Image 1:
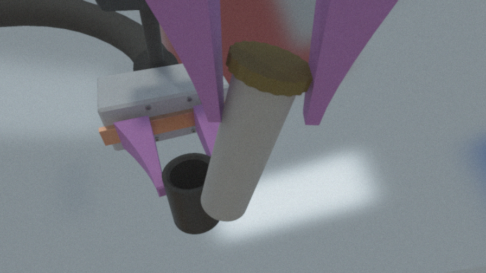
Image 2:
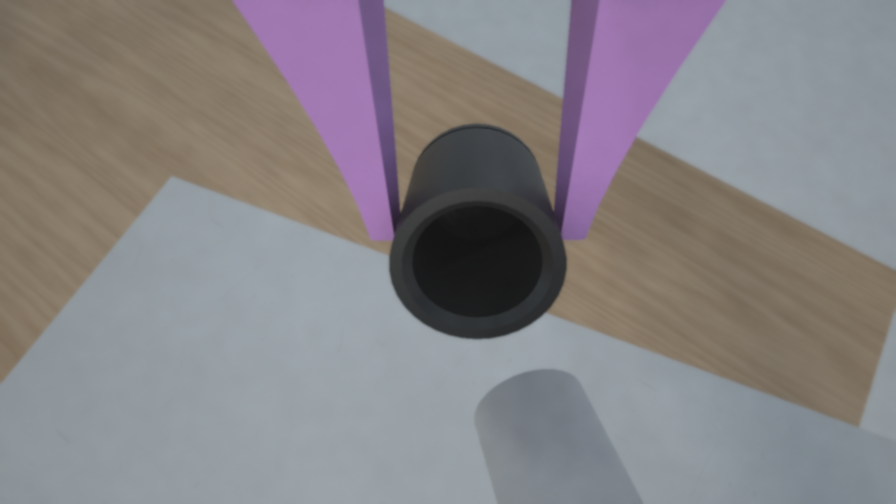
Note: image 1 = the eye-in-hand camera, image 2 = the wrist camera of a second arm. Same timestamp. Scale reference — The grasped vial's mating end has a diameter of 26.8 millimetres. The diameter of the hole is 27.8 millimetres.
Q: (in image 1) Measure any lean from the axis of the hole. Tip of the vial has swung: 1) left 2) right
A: 1
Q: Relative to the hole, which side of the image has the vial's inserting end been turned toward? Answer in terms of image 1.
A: Left
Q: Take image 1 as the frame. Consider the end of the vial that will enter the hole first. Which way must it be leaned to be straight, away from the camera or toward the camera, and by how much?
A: Toward the camera, 4°
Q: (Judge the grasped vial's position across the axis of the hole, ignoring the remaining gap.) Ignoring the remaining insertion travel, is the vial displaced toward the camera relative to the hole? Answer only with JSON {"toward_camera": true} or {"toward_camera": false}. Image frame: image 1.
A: {"toward_camera": true}
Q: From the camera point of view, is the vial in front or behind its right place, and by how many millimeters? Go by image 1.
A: In front, 32.9 mm
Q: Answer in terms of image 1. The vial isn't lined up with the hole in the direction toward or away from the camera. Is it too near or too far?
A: Too near
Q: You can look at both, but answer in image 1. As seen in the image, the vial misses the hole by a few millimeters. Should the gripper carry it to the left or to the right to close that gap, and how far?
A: To the left, 17.5 mm
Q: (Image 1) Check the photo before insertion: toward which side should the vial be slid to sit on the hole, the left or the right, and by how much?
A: The left, 17.5 mm
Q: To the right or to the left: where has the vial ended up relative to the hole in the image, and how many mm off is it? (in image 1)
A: To the right, 17.5 mm
